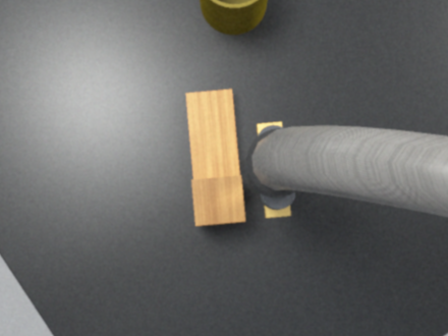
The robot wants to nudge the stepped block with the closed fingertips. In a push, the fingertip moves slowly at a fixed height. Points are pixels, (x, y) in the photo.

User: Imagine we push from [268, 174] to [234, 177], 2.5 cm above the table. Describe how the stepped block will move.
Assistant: It slides along with almost no turn.
